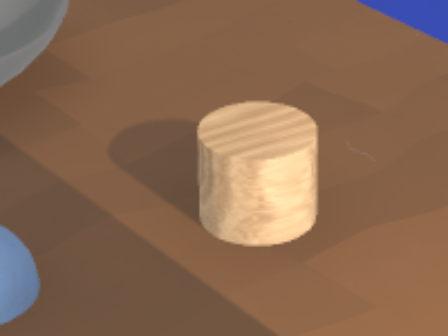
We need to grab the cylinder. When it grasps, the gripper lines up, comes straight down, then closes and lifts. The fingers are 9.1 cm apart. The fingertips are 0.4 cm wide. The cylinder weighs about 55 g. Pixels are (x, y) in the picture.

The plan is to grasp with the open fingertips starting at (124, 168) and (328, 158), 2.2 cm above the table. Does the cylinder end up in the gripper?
Yes.
